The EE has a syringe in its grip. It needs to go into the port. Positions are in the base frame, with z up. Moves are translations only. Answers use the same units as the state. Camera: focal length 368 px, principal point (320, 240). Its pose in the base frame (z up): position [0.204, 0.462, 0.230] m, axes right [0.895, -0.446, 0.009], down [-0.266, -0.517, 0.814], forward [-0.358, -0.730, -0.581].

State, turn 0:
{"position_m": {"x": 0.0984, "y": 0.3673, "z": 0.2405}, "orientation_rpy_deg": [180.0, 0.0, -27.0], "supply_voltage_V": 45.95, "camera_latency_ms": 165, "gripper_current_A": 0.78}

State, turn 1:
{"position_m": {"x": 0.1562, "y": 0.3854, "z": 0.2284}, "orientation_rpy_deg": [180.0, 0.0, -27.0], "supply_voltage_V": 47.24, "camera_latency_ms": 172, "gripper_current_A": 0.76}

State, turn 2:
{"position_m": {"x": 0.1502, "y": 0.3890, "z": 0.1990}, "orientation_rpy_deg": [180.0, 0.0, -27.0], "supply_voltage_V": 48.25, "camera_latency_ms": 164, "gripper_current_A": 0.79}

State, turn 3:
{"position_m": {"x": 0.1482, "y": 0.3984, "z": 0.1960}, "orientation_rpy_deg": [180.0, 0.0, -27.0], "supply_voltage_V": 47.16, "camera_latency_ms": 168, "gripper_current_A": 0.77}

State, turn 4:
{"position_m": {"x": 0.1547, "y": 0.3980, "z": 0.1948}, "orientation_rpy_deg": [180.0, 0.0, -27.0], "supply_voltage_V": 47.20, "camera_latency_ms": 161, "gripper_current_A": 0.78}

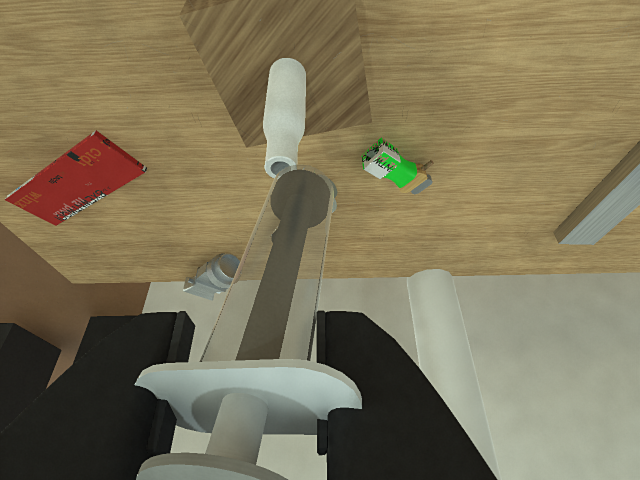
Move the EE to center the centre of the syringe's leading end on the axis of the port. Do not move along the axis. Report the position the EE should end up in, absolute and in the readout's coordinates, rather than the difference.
{"x": 0.1436, "y": 0.4004, "z": 0.1948}
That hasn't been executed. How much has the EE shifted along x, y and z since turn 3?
{"x": 0.0065, "y": -0.0004, "z": -0.0012}
